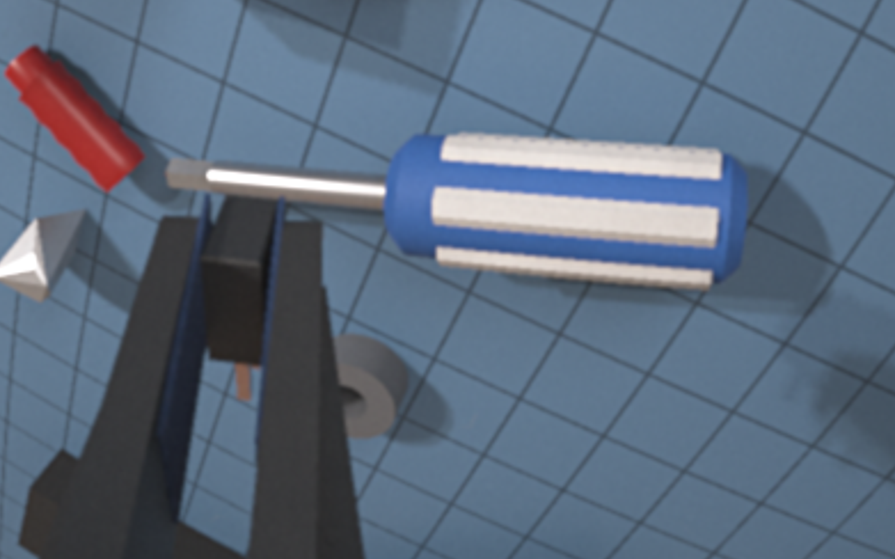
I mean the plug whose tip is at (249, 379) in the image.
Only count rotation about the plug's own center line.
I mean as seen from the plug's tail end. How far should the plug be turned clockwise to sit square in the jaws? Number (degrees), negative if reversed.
-7
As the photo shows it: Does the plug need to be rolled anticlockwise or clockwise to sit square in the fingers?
Anticlockwise
